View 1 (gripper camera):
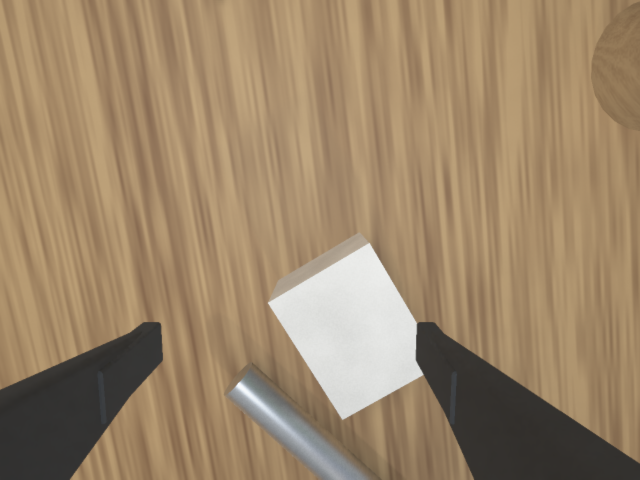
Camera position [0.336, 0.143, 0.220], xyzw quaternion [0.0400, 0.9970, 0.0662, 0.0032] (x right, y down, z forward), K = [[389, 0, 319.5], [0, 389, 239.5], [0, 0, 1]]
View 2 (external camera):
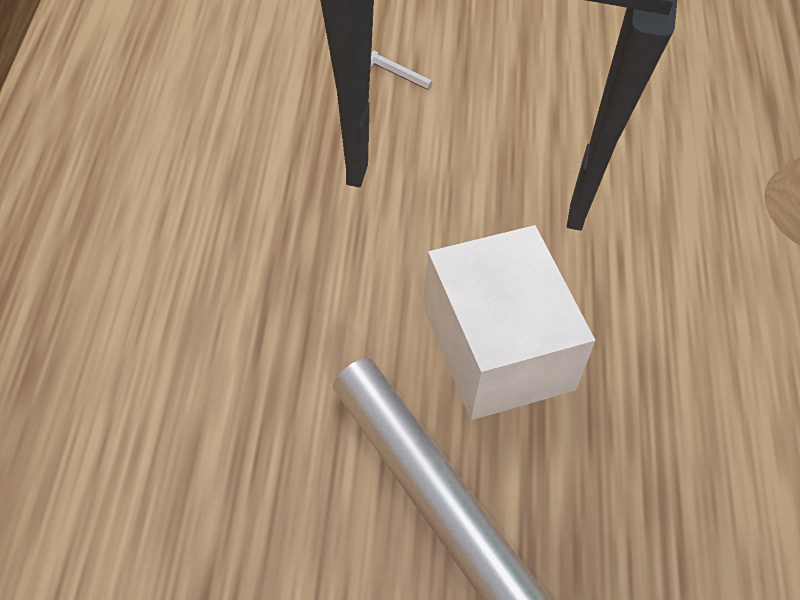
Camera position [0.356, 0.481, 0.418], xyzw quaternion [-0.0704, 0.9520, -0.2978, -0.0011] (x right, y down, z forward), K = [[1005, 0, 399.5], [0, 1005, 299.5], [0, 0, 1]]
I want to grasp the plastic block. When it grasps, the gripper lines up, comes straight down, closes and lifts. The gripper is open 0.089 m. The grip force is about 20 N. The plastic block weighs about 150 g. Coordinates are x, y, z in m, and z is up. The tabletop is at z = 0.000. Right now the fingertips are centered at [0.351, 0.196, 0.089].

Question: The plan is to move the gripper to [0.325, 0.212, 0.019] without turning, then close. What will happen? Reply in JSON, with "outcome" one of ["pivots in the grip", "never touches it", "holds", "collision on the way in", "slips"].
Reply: {"outcome": "holds"}
